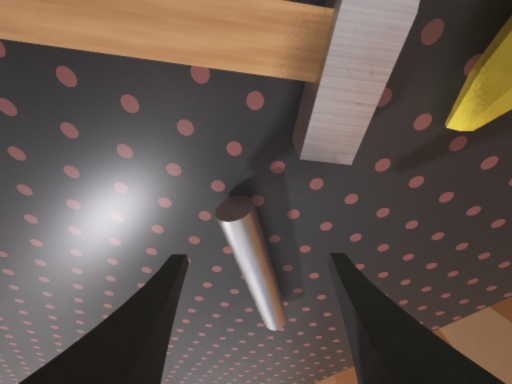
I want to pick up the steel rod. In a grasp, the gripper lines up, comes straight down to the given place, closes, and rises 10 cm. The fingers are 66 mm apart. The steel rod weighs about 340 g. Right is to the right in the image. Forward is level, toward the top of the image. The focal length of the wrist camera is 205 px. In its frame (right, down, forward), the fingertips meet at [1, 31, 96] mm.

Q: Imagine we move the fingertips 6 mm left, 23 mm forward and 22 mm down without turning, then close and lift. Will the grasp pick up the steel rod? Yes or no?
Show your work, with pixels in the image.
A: Open fingertips: [177, 190] and [311, 189]
Their height above the table: 11 mm
Way in: clear.
Between the pads: nothing. They close 6 mm to the side of it.
Answer: No
